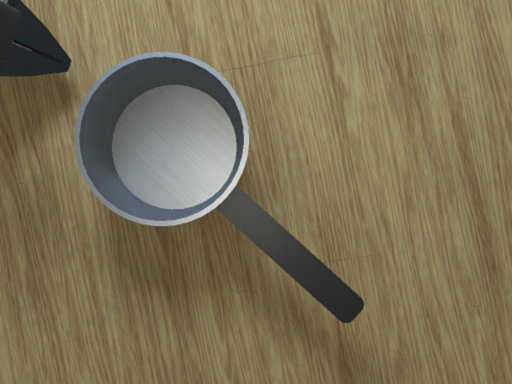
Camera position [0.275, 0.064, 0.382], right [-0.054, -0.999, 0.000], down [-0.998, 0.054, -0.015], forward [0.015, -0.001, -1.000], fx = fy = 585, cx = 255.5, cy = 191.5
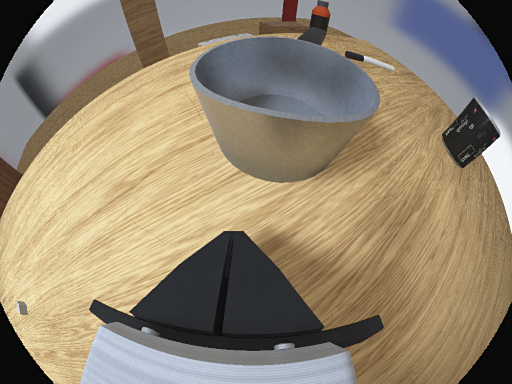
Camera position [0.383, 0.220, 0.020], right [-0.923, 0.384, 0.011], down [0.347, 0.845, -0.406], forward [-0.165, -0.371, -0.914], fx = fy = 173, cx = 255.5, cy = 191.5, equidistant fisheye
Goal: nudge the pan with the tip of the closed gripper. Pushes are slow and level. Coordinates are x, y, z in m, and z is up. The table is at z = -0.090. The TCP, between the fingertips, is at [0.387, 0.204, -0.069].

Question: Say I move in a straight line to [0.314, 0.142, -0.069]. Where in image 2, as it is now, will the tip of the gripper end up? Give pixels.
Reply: [298, 121]

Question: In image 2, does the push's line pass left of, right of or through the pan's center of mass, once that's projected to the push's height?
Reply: Right of it

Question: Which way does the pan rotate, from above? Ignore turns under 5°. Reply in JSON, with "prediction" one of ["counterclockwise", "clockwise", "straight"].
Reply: {"prediction": "counterclockwise"}

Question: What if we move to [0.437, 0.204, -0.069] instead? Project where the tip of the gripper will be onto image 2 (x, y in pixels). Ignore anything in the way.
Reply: [154, 265]

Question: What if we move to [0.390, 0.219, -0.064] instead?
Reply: [238, 267]

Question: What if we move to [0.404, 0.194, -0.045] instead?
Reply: [182, 221]
